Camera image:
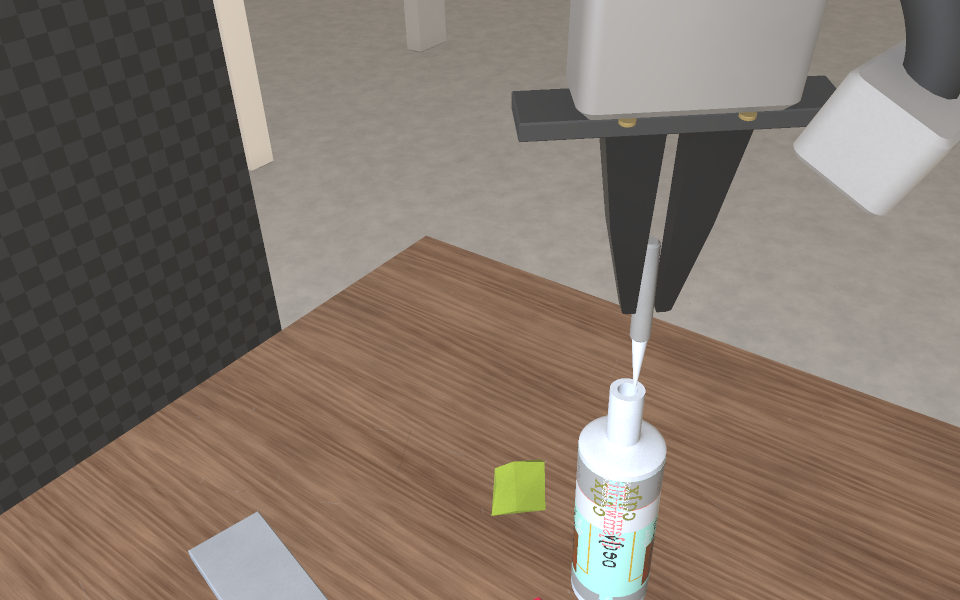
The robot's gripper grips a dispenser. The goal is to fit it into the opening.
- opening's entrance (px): (627, 389)
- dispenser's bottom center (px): (634, 385)
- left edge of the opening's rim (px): (617, 388)
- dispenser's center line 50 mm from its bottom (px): (646, 275)
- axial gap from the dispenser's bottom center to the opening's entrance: 2.1 mm
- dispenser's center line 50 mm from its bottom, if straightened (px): (646, 275)
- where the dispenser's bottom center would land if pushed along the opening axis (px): (634, 389)
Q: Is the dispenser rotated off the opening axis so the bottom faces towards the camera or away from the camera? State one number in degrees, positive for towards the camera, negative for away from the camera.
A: 0
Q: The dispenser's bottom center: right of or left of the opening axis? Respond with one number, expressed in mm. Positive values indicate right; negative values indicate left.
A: 2.6
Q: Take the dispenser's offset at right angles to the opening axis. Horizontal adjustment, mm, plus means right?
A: -2.6 mm
